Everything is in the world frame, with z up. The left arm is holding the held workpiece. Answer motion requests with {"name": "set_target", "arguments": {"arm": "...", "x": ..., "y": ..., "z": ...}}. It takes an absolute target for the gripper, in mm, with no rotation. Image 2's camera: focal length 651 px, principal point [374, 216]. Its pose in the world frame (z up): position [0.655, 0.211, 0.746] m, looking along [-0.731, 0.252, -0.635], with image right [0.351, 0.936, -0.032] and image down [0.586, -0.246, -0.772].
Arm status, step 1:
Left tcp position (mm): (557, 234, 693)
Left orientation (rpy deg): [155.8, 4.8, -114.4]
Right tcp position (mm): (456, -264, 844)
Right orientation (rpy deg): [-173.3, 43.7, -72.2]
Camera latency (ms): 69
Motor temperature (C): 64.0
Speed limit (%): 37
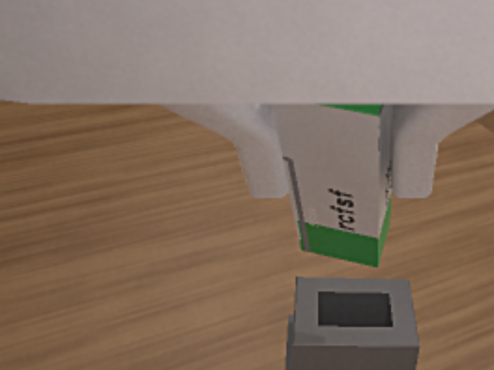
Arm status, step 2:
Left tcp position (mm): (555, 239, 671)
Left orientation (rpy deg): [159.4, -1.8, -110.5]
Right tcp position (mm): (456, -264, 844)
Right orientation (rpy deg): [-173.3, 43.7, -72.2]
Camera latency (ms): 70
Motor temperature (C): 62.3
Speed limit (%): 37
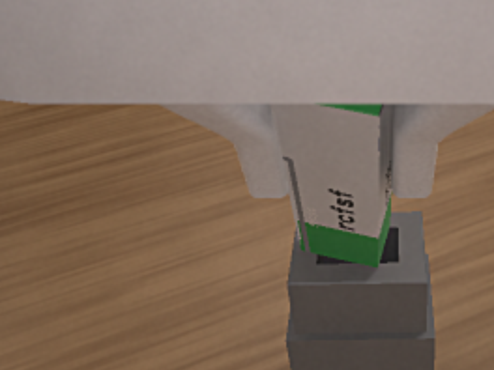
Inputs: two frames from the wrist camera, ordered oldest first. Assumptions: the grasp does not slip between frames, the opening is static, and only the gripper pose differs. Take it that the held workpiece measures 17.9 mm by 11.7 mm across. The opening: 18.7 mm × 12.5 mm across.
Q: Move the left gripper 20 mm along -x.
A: {"name": "set_target", "arguments": {"arm": "left", "x": 535, "y": 239, "z": 671}}

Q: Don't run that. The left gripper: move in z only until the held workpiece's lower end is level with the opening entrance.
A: {"name": "set_target", "arguments": {"arm": "left", "x": 555, "y": 239, "z": 668}}

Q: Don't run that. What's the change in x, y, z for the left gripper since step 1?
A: (-2, 5, -22)
